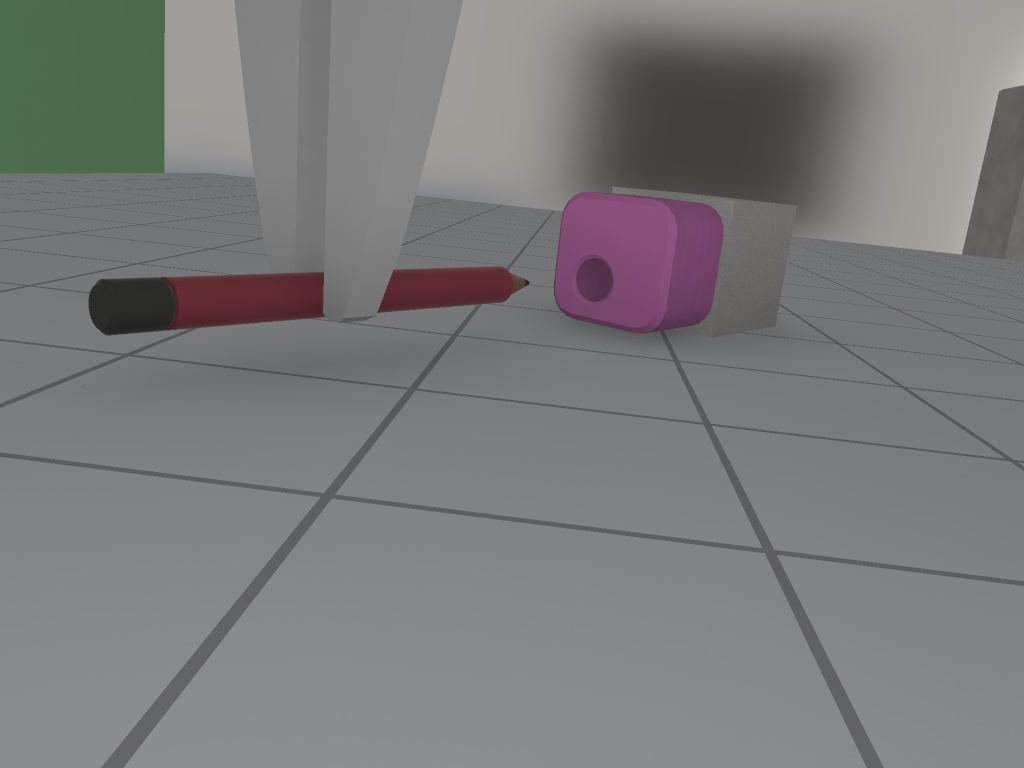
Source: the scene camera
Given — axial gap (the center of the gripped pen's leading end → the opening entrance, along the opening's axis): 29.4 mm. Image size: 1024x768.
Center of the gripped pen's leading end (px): [528, 282]
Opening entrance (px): [591, 280]
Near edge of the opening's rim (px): [610, 279]
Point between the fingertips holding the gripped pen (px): [325, 313]
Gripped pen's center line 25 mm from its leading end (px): [467, 286]
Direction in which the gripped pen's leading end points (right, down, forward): [0.63, -0.13, 0.77]
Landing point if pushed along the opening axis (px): [588, 279]
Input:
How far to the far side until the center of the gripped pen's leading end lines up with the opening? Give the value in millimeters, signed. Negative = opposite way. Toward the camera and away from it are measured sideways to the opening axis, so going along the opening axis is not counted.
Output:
-1
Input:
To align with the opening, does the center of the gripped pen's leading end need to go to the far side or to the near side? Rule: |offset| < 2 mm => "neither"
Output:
neither
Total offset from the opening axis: 1 mm
